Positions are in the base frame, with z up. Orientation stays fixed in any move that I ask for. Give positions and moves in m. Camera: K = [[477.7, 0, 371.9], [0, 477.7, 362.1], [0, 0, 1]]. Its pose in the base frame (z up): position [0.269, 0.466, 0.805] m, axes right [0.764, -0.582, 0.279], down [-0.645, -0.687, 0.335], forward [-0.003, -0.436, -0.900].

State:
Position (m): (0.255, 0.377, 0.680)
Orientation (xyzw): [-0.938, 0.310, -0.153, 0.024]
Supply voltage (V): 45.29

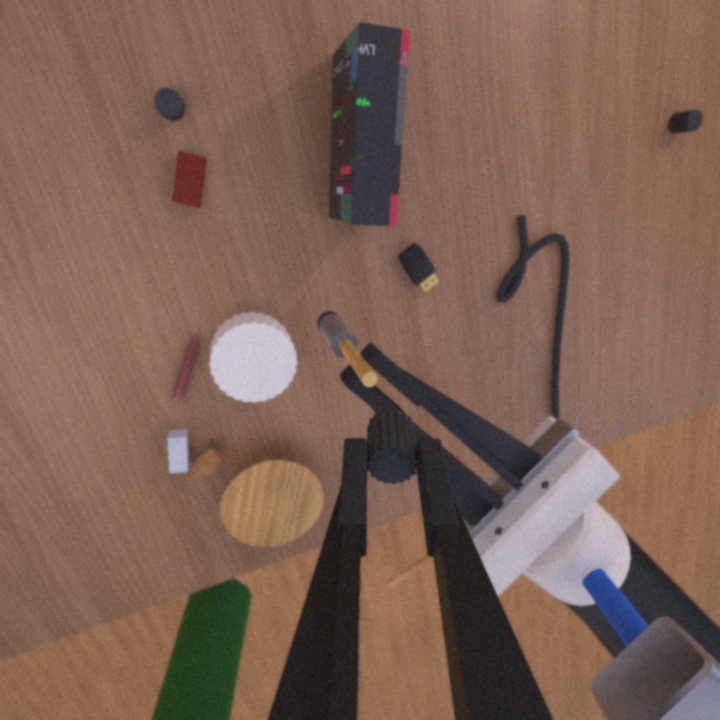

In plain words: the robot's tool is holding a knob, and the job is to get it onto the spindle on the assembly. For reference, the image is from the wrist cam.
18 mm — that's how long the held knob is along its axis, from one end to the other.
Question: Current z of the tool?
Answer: 0.680 m
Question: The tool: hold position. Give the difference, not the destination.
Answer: (0.000, 0.000, 0.000)
